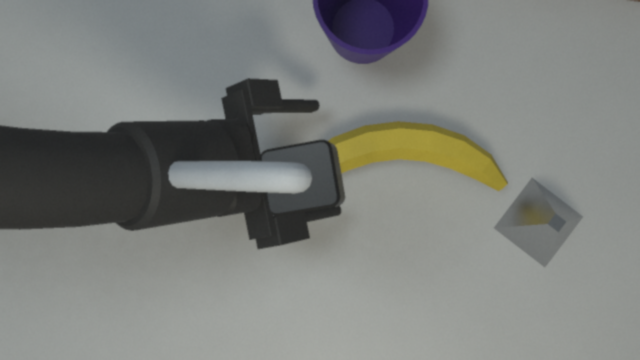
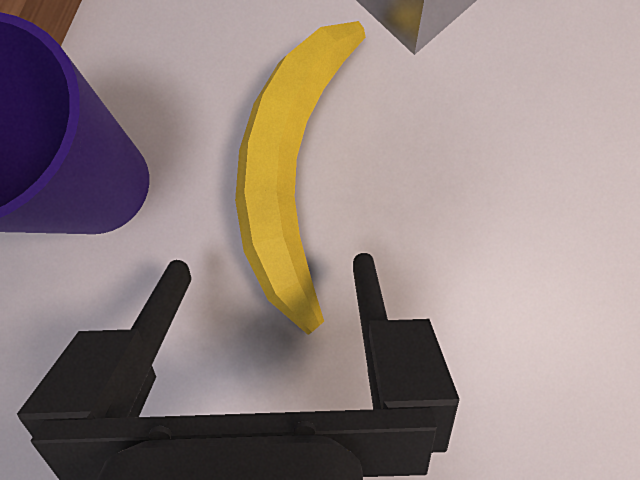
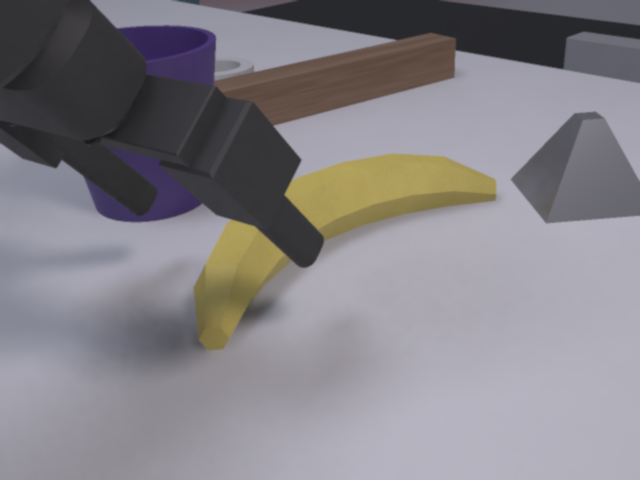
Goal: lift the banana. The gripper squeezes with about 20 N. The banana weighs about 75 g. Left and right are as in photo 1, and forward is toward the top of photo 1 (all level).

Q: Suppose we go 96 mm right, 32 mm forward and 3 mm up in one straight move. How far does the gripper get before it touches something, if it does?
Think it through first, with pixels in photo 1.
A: Path of the gripper's tip: [324, 158] to [452, 114]
Height above the table: 31 mm to 35 mm
After 58 mm, a finger hits the cup at [358, 52].
Answer: About 58 mm
